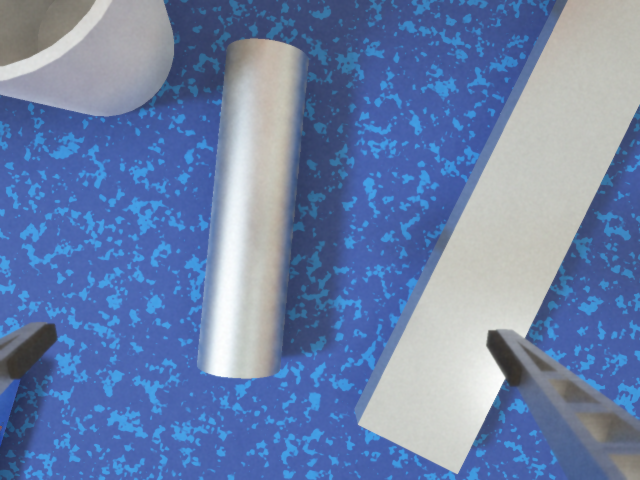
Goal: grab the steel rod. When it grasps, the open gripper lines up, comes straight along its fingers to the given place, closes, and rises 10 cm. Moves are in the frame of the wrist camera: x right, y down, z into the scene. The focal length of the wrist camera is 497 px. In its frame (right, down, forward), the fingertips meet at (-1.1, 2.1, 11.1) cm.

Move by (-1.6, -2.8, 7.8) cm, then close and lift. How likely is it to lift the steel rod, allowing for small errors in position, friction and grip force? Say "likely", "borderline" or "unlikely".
likely

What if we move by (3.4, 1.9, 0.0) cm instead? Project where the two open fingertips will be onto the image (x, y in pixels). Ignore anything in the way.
(208, 417) and (636, 423)

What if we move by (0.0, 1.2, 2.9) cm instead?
(111, 353) and (451, 358)
